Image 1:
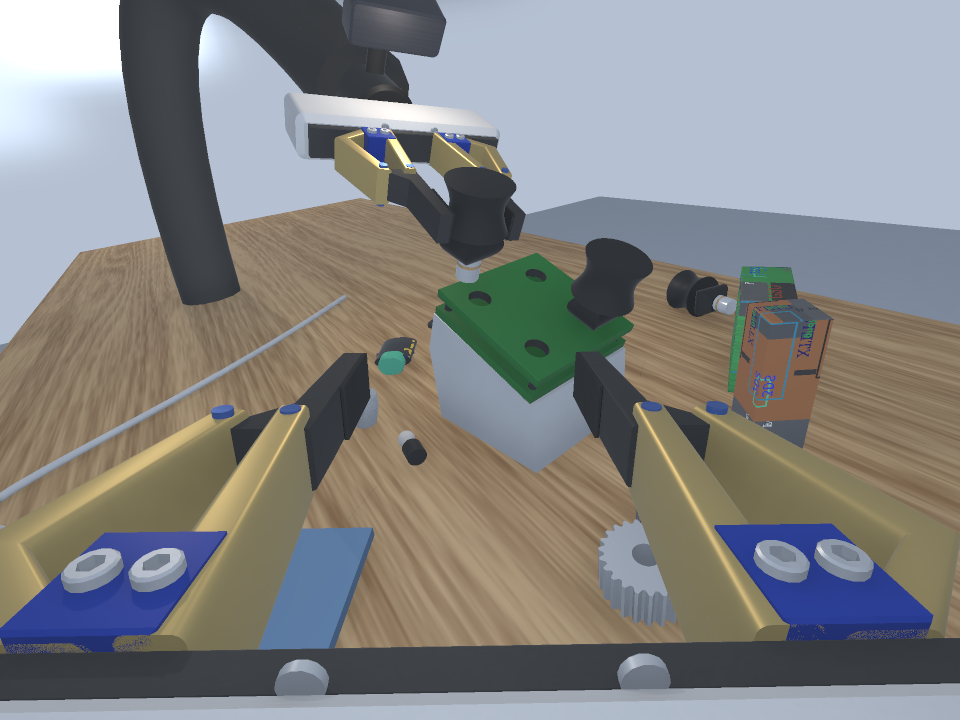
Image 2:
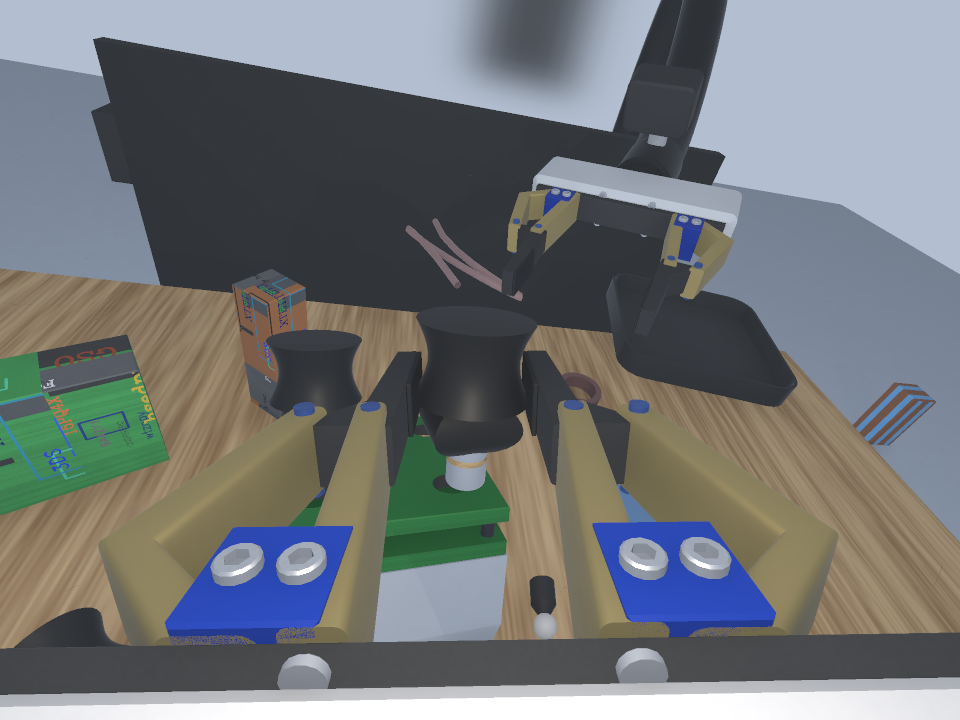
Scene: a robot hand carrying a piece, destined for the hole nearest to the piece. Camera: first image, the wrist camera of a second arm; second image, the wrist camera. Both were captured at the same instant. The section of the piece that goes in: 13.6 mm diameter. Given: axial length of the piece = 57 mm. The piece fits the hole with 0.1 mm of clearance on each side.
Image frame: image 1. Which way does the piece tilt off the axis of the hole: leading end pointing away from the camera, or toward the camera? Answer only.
toward
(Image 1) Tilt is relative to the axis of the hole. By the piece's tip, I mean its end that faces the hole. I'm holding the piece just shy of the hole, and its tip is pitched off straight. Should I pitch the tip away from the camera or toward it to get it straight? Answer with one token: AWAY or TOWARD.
AWAY
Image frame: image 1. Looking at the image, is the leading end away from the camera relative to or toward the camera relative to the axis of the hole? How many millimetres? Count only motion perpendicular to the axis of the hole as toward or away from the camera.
away, 7.1 mm
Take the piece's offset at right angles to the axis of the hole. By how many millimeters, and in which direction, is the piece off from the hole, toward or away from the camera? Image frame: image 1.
7.1 mm away from the camera
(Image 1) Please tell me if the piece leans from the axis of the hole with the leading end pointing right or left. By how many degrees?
right, 2°
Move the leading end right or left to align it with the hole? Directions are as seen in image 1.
right
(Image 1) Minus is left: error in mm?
-9.9 mm
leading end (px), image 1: (467, 276)
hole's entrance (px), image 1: (479, 298)
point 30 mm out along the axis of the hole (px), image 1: (489, 255)
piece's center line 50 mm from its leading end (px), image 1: (478, 194)
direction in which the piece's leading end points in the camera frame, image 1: [-0.14, 0.73, 0.67]
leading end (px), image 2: (465, 479)
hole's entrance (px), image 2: (451, 483)
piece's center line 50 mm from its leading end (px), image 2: (475, 340)
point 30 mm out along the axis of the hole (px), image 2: (455, 407)
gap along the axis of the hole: 8.1 mm
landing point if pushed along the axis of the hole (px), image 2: (463, 500)
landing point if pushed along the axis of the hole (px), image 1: (465, 287)
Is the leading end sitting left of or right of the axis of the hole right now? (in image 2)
right
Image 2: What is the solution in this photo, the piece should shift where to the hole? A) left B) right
A
